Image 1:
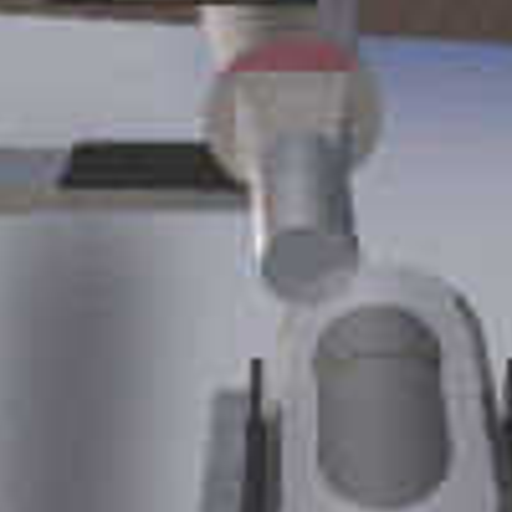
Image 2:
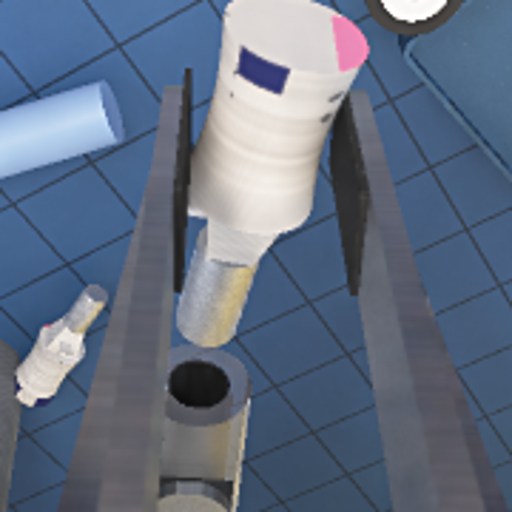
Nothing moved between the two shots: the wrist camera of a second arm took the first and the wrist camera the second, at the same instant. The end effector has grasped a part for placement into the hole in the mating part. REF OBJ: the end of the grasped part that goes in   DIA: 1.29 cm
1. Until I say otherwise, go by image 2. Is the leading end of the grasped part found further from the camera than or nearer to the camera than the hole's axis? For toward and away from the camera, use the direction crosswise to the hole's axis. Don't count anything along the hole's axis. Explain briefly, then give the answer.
Image 2: tip at [205, 323], hole at [198, 383]
Image 1: tip at [309, 265], hole at [377, 361]
Let g be the gap along the axis, d the offset away from image 2's camera, and s the offset to the right in image 2
s ≈ 0.3 mm
In image 2 it looks 12.0 mm out along the axis: 0.68 g + 0.73 d = 12.0
In image 1 it looks -7.6 mm across the axis (right is positive): 1.0 d + 0.05 s = -7.6
Solving: g = 25.8 mm, d = -7.6 mm
So: Nearer
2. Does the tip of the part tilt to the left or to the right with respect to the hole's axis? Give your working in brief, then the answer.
Tip at [205, 323]
50 mm back along its center line: [263, 136]
If it were straight, that would be at [223, 121]
The difference has a component of 41.2 px to the right
At about 5.47 px/mm, that's 41.2 / 5.47 = 7.5 mm
Its back end leans asin(7.5 / 50) = 9° that way, so its tip points to the left
So: Left
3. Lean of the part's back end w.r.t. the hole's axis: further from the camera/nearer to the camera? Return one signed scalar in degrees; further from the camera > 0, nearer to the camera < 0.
-3
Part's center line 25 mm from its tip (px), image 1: [298, 164]
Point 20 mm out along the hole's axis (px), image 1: [371, 284]
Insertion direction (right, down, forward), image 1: [0.00, 0.46, -0.89]
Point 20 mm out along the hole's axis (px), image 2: [204, 318]
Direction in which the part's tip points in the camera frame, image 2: [-0.22, 0.82, 0.53]
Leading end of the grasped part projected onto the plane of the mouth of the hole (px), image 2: [197, 409]
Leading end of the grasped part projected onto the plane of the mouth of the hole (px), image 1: [309, 361]
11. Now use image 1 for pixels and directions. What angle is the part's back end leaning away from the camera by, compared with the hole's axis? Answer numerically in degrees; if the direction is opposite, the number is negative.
-9
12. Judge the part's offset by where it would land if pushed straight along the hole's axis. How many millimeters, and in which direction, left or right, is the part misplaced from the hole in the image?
7.6 mm, left
